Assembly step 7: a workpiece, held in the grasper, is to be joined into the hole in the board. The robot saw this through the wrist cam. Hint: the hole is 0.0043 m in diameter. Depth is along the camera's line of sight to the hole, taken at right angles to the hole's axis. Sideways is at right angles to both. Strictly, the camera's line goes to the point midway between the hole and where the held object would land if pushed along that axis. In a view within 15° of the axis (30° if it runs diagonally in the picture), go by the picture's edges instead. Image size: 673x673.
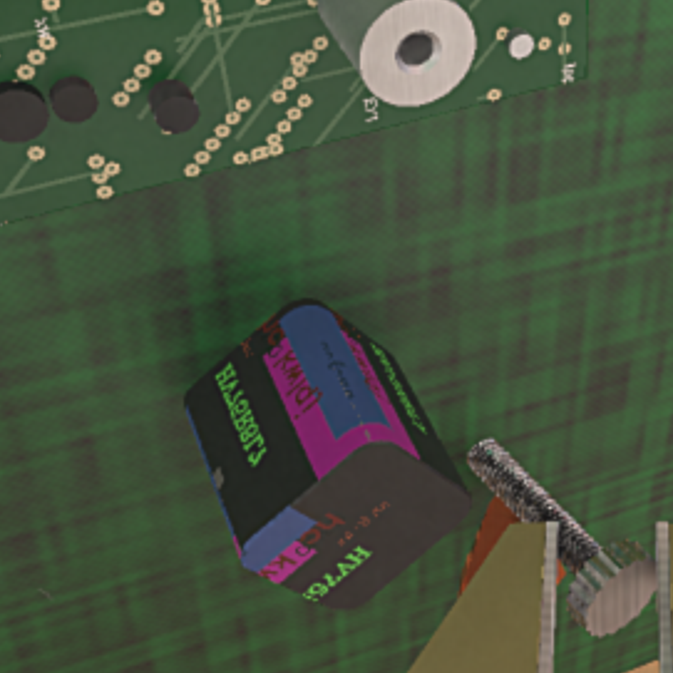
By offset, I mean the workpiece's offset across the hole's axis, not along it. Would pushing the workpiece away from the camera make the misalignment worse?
Yes

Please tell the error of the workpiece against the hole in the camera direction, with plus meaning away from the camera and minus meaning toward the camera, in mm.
+22.7 mm

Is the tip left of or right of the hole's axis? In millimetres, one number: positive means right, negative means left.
-18.7

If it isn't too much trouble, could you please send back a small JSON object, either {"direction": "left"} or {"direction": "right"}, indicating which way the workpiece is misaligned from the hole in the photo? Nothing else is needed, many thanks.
{"direction": "left"}
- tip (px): x=481, y=452
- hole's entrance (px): x=418, y=52
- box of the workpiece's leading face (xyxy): [466, 437, 495, 466]
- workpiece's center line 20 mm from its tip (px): x=594, y=568
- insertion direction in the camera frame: [-0.46, -0.58, 0.67]
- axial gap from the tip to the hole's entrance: 36.4 mm
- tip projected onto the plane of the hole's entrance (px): x=369, y=259
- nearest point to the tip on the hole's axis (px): x=553, y=229
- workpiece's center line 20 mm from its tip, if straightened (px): x=560, y=588
